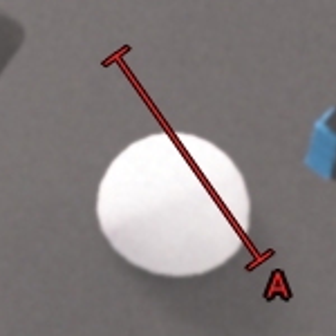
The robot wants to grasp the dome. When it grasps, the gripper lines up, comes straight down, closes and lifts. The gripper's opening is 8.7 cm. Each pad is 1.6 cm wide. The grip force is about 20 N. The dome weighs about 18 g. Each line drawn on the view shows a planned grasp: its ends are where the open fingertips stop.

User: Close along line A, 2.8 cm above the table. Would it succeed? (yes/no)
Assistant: no
